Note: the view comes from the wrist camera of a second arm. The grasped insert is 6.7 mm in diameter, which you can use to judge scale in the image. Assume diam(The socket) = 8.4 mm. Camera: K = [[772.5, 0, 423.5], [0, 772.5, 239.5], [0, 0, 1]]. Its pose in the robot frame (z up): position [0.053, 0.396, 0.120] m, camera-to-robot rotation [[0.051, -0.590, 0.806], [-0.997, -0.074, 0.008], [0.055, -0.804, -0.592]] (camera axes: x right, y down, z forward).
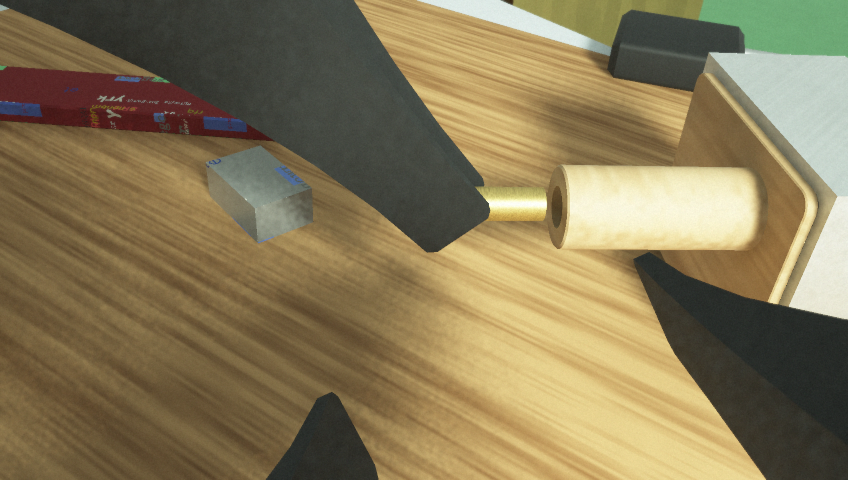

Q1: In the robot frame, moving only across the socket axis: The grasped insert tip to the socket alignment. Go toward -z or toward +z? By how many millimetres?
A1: 0.5 mm -z
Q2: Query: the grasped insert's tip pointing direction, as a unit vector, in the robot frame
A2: [0.11, -0.99, 0.00]
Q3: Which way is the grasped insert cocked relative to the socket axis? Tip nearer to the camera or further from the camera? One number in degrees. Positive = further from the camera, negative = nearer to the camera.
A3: -0.1
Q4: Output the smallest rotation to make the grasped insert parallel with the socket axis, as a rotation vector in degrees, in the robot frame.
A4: [0, 0, 0]
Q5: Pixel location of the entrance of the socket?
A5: (556, 207)
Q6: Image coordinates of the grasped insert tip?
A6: (542, 204)
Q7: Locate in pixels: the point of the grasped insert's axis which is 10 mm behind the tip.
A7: (492, 203)
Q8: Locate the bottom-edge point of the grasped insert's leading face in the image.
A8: (542, 221)
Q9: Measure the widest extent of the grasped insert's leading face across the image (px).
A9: 34
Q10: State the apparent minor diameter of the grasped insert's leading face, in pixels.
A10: 8
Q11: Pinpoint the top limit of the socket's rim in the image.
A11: (557, 185)
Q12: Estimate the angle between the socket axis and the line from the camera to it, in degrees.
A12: 75.5
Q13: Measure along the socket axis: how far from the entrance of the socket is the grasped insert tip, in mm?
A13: 2.9 mm
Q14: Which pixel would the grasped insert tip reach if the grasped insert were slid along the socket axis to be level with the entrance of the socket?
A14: (557, 204)
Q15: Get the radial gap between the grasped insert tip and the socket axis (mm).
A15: 0.6
